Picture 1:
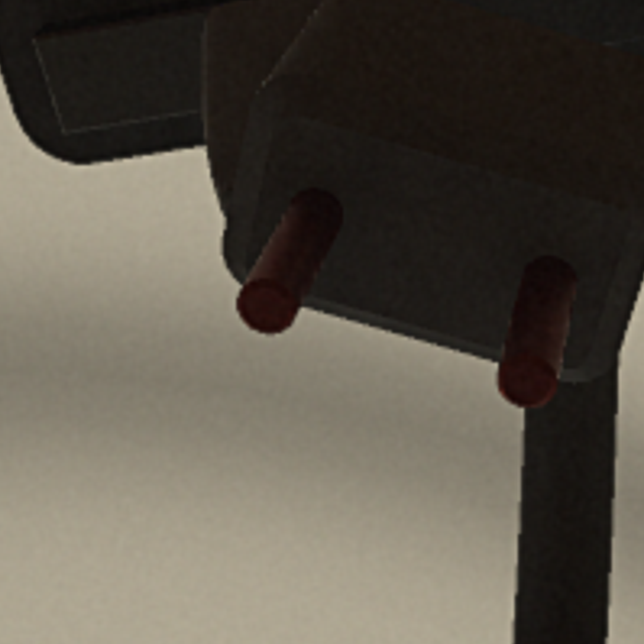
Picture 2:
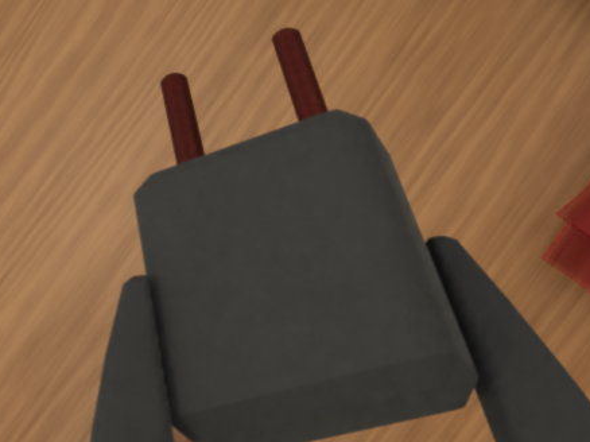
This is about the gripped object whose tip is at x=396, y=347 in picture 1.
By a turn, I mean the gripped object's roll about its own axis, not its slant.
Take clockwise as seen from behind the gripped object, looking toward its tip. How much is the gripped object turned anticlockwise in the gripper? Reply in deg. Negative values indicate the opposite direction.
27
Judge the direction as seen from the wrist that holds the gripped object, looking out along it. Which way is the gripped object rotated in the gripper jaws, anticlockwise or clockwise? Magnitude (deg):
27° anticlockwise
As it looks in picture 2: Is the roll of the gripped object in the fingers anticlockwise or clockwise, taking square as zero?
Anticlockwise
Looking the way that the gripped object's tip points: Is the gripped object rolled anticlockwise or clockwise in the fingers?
Anticlockwise
